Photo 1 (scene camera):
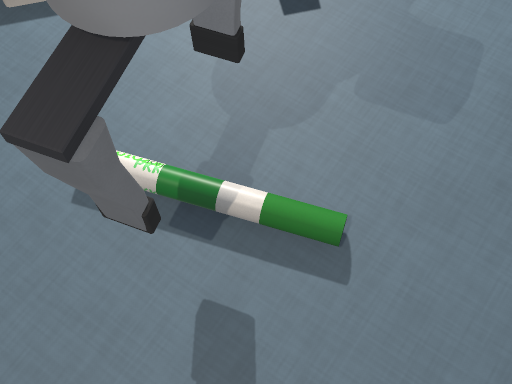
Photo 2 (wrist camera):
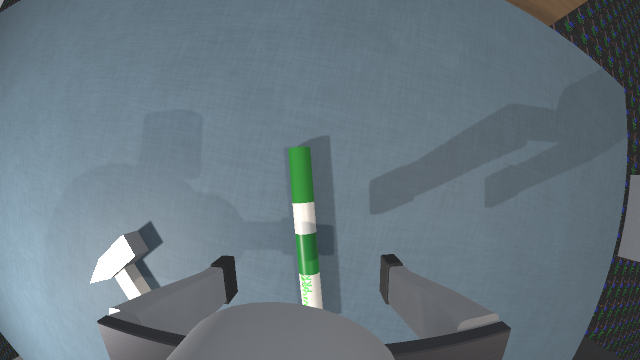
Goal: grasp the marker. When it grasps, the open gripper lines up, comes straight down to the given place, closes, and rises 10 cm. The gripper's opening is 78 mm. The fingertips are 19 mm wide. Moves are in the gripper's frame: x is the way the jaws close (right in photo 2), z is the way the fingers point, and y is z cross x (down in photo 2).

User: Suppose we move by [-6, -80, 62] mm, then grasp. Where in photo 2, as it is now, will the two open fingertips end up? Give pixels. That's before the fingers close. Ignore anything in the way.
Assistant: [250, 142] and [353, 139]

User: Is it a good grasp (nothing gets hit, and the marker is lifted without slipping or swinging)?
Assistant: Yes

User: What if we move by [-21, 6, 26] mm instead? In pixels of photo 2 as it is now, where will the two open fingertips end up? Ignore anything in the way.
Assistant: [220, 267] and [338, 269]

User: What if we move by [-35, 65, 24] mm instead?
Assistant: [212, 340] and [318, 347]

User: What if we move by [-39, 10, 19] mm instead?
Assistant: [192, 275] and [309, 280]

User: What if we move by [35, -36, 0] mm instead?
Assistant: [296, 210] and [442, 205]

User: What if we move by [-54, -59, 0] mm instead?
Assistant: [148, 171] and [273, 166]

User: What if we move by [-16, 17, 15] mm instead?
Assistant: [223, 289] and [348, 292]

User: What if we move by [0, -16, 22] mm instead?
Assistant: [245, 238] and [373, 236]
